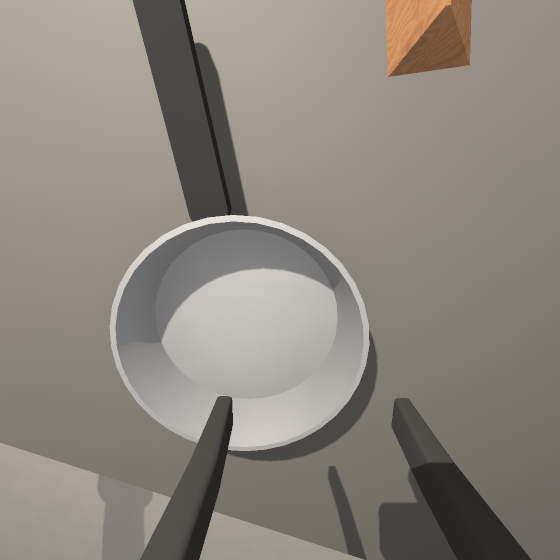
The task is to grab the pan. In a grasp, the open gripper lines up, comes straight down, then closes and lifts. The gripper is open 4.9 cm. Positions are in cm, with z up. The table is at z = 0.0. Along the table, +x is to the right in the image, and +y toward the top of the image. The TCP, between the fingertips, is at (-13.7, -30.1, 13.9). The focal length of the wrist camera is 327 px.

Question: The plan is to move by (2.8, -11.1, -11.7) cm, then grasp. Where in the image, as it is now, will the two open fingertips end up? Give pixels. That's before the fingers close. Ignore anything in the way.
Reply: (298, 433) and (364, 434)

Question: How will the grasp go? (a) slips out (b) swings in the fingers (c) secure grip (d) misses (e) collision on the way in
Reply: d

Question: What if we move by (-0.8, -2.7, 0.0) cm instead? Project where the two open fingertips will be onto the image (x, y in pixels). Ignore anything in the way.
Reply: (210, 480) and (359, 482)

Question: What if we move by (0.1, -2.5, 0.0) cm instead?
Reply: (237, 475) and (387, 477)

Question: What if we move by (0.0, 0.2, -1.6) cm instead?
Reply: (238, 376) and (377, 378)

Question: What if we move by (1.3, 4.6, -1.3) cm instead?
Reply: (276, 256) and (437, 258)

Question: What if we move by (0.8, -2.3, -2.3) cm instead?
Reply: (264, 423) and (389, 425)

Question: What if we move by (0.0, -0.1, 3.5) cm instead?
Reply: (208, 528) and (448, 531)

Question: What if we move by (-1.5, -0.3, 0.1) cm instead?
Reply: (183, 421) and (343, 423)

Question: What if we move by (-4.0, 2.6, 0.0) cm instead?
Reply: (87, 333) and (259, 334)
